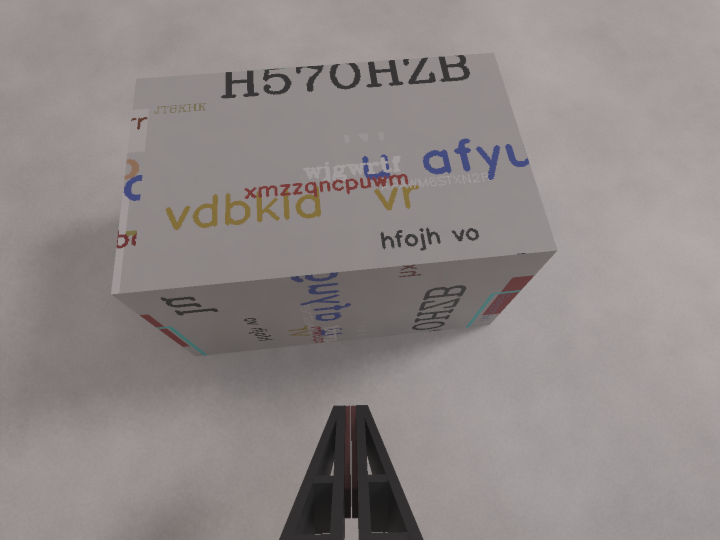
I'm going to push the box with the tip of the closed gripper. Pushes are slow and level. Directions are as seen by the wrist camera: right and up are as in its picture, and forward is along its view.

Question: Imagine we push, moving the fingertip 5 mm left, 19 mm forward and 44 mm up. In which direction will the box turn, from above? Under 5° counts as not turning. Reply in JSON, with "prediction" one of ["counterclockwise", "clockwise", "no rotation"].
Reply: {"prediction": "no rotation"}
